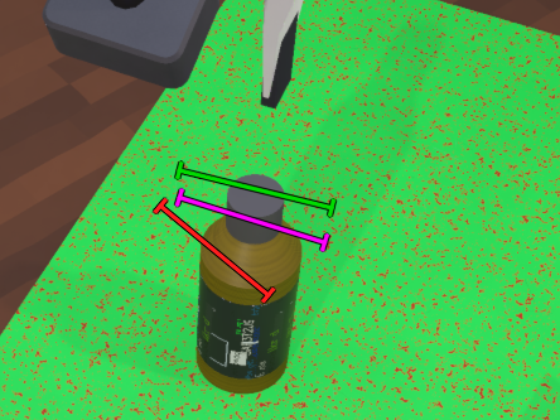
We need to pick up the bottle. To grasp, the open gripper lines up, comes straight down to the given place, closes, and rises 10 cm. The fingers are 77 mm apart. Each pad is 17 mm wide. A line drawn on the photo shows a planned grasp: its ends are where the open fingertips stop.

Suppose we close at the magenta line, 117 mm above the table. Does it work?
Yes
